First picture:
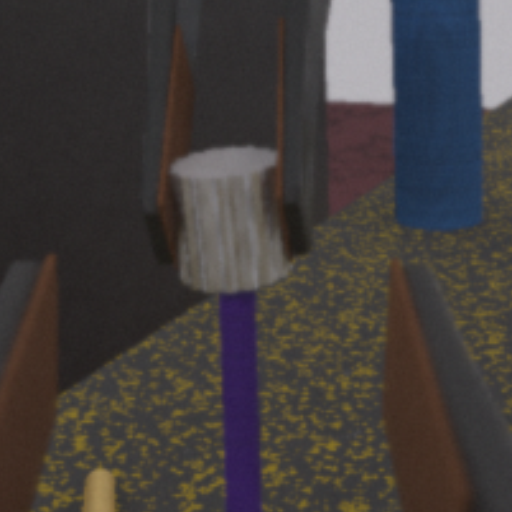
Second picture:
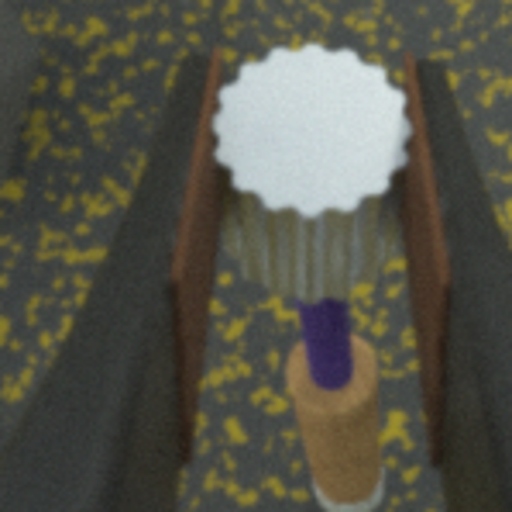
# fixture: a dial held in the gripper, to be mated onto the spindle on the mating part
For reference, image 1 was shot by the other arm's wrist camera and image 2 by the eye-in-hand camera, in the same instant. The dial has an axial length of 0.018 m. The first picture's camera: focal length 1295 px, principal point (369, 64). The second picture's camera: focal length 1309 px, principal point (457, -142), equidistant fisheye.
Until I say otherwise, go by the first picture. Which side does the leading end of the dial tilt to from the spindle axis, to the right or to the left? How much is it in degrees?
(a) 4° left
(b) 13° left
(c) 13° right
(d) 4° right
d
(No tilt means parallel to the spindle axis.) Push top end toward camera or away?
away
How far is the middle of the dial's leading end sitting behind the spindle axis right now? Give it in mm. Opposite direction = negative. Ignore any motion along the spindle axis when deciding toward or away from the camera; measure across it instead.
0.0
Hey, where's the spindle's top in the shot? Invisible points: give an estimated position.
(237, 293)
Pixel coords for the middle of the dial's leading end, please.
(236, 271)
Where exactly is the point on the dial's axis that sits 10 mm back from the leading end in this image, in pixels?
(230, 212)
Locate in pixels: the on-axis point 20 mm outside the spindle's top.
(233, 172)
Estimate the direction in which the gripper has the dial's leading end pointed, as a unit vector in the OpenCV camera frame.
[0.07, 0.98, 0.21]
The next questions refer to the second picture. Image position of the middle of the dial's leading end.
(310, 224)
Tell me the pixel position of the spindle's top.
(312, 238)
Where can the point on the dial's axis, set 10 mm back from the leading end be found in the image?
(311, 174)
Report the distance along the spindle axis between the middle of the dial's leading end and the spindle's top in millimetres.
3.6 mm
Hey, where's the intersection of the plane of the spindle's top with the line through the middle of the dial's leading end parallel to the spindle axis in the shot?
(312, 238)
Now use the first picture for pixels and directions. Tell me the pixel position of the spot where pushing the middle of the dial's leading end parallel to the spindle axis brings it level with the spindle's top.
(236, 293)
